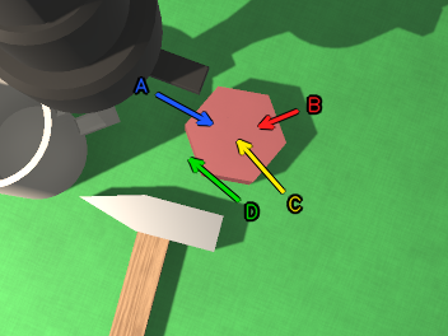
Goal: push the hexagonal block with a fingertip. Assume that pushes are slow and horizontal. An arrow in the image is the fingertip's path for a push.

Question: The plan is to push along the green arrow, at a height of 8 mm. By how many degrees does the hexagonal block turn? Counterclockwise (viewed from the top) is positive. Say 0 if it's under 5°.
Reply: -21

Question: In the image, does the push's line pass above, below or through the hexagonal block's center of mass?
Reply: Below it

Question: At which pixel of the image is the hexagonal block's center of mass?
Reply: (234, 136)
